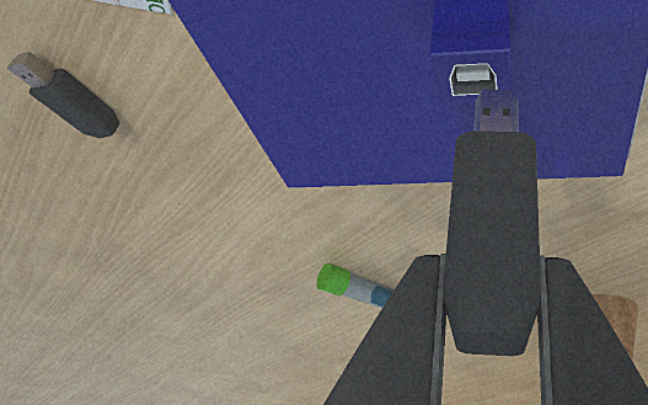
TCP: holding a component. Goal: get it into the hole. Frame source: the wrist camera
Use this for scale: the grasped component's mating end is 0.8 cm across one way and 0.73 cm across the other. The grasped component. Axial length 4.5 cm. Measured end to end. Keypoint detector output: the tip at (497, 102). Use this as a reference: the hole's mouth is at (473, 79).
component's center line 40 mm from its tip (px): (491, 310)
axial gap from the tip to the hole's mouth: 6.9 mm
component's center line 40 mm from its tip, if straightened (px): (501, 314)
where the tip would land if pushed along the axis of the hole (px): (496, 76)
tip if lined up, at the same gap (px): (472, 105)

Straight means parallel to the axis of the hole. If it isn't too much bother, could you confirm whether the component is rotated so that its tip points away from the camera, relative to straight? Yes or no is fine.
Yes

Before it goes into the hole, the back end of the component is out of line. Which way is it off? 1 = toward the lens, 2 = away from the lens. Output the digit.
1

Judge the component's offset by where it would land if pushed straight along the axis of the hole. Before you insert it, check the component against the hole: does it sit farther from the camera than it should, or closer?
Closer

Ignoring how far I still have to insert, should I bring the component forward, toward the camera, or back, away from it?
I should bring it back.

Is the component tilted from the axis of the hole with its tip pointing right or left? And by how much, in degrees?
right, 2°

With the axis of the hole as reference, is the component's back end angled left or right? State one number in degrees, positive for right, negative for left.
-2

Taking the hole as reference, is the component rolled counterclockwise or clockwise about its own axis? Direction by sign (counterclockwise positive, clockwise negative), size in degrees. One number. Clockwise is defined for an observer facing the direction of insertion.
-4
